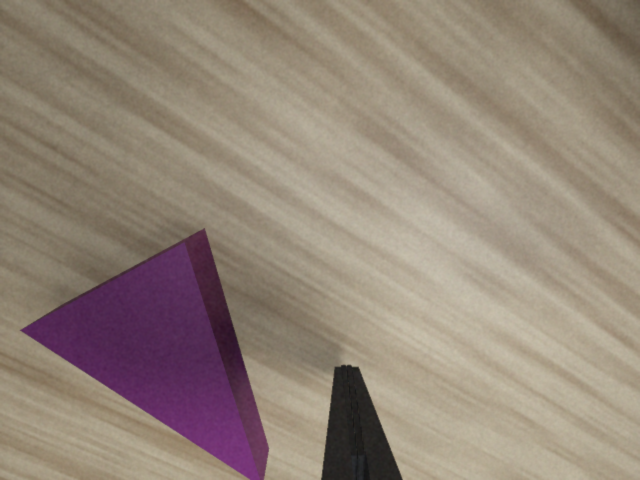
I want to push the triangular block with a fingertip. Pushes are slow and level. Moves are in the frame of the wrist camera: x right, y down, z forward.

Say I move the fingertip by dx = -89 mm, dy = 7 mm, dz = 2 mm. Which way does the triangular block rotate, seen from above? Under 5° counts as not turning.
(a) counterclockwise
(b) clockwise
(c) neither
b

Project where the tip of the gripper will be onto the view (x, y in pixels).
(126, 393)

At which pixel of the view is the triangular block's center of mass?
(173, 350)
